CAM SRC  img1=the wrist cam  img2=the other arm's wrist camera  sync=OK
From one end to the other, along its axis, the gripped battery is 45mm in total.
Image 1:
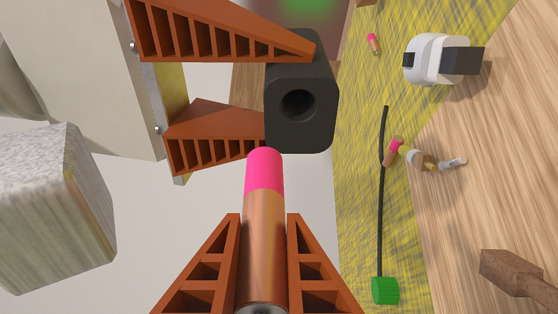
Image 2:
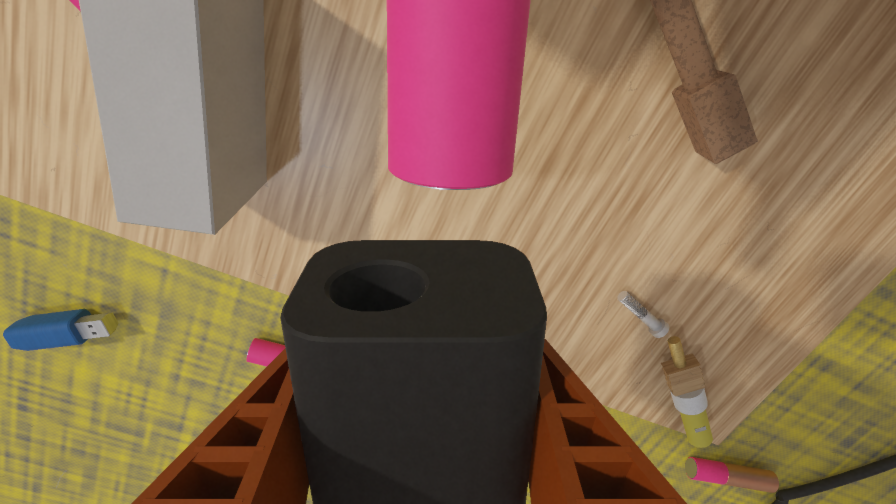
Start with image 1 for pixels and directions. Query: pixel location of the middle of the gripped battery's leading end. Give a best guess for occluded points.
x=264, y=159
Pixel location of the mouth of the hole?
x=298, y=106
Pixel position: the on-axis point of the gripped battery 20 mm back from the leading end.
x=263, y=213
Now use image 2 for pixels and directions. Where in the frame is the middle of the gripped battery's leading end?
x=450, y=172
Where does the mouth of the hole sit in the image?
x=377, y=283
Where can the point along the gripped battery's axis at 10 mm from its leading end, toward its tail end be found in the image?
x=456, y=44
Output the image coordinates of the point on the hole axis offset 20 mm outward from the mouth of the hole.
x=365, y=111
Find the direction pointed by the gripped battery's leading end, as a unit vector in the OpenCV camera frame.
[-0.04, 0.90, 0.43]
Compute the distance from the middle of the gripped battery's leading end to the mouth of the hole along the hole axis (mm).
16.8
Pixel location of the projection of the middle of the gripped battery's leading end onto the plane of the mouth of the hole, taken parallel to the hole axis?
x=448, y=335
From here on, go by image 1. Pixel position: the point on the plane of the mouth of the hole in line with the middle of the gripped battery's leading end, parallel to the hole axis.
x=266, y=128
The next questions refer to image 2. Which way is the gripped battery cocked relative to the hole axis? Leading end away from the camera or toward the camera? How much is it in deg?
1° toward
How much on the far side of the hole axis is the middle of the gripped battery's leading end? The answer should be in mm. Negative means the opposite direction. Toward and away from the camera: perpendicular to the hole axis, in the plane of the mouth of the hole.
-11.2
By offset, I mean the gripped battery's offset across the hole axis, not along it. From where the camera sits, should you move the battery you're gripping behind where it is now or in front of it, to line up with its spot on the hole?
Behind
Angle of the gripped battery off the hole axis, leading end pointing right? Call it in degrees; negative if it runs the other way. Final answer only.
-2
